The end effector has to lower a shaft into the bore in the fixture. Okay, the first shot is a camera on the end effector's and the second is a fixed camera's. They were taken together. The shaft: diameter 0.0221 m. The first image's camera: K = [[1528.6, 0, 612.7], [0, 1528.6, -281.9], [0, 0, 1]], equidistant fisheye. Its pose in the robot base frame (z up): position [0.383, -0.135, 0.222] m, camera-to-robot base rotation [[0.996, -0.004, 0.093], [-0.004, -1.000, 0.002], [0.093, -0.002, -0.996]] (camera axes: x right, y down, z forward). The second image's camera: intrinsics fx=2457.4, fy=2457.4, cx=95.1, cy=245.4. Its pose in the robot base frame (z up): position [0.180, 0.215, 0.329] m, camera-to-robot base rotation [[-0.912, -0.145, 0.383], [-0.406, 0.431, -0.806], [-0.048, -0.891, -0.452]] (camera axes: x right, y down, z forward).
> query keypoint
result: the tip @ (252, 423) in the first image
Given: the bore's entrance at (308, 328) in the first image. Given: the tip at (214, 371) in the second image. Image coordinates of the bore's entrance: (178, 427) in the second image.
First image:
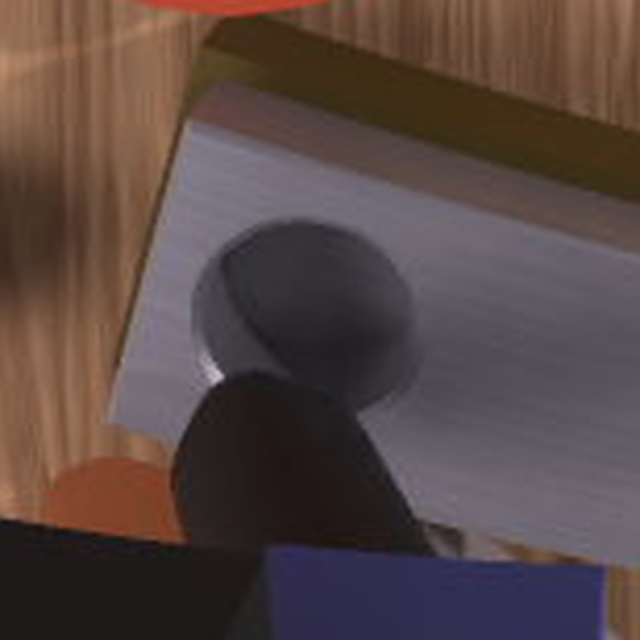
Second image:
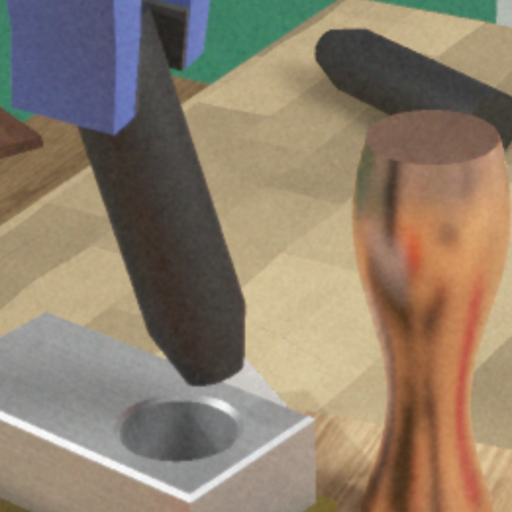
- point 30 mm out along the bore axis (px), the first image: (279, 440)
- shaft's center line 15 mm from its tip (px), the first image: (277, 484)
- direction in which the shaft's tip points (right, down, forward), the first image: [-0.38, -0.01, 0.92]
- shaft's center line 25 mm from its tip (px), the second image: (180, 268)
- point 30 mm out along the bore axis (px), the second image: (174, 305)
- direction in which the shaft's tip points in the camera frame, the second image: [0.31, 0.90, 0.31]
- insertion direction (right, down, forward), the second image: [0.05, 0.89, 0.45]
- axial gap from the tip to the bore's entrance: 10.8 mm
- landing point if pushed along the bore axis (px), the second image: (216, 414)
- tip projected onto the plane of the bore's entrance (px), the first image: (264, 384)
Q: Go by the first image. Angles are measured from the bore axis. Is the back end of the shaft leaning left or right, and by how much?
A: Right, 16°
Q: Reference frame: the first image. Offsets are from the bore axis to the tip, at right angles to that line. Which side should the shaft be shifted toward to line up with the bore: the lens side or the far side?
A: the lens side
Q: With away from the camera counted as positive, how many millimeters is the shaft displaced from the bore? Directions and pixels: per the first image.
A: 9.0 mm
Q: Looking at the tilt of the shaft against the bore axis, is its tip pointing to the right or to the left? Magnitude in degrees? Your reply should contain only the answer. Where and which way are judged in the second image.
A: 15° right
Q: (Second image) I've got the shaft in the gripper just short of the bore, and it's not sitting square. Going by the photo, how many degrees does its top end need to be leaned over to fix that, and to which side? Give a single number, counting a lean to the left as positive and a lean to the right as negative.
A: -15°
